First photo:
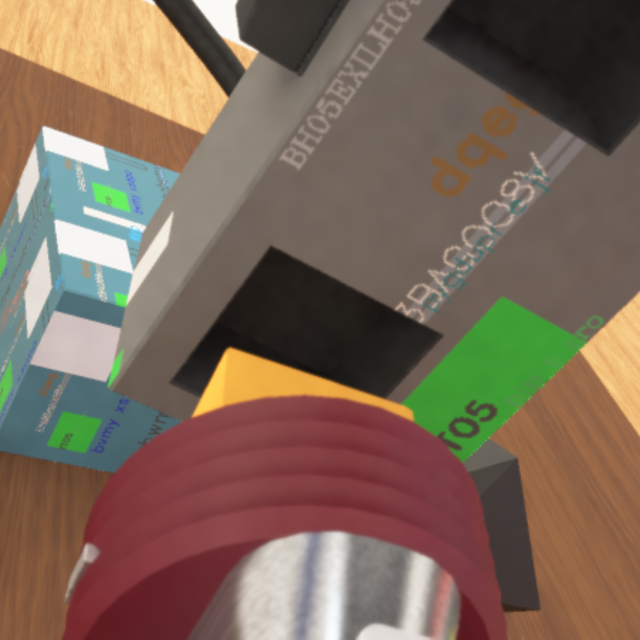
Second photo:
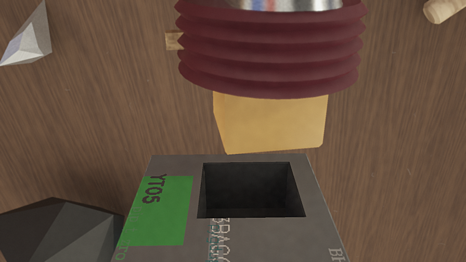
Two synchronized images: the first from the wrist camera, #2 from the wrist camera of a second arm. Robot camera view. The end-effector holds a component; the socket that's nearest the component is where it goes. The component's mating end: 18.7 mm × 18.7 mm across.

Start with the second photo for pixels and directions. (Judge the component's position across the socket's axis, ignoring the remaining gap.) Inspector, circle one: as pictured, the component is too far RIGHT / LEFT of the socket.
Right

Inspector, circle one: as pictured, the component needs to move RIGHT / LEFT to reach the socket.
Left

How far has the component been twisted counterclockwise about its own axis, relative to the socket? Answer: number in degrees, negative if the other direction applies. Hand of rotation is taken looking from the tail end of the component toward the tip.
8

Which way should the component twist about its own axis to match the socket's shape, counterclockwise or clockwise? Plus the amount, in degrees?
clockwise, 8 degrees

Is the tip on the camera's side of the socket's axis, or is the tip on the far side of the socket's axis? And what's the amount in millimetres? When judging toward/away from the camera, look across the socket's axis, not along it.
0 mm

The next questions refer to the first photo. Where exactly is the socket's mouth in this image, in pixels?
(303, 359)

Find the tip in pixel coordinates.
(281, 441)

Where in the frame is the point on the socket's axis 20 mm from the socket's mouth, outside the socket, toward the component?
(306, 497)

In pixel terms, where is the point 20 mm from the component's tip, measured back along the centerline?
(280, 615)

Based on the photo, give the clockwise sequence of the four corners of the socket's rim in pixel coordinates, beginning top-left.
(271, 248), (440, 335), (331, 454), (172, 382)

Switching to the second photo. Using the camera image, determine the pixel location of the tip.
(262, 130)

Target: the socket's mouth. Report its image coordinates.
(248, 186)

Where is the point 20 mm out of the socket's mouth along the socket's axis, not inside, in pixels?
(250, 104)

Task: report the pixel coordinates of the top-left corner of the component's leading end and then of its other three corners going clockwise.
(215, 116), (290, 111), (318, 147), (227, 154)

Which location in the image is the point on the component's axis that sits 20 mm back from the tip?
(266, 34)

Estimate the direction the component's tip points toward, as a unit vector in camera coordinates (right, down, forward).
[0.00, 0.90, 0.44]

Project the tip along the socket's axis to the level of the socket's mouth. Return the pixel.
(260, 186)

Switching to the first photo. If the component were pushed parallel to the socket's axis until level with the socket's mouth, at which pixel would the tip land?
(282, 349)
